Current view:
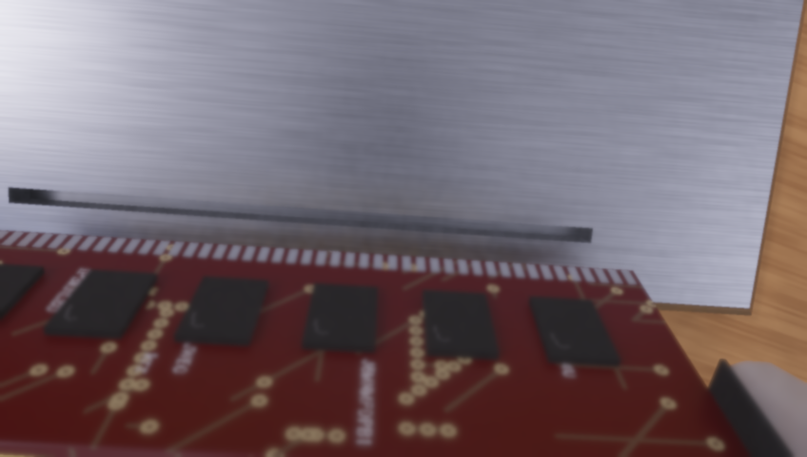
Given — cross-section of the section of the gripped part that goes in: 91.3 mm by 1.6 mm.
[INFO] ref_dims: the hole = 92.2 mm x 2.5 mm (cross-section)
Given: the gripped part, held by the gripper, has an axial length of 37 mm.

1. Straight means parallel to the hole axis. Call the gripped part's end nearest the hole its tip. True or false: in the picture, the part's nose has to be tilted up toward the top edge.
False

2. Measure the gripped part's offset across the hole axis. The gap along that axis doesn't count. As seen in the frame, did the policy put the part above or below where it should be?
Below

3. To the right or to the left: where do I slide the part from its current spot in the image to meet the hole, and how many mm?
To the left, 2.9 mm

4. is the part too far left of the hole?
no

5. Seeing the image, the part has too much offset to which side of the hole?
The right

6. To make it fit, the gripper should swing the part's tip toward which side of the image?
Left

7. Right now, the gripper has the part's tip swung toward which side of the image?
Right

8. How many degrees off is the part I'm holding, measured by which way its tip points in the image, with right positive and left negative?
2°
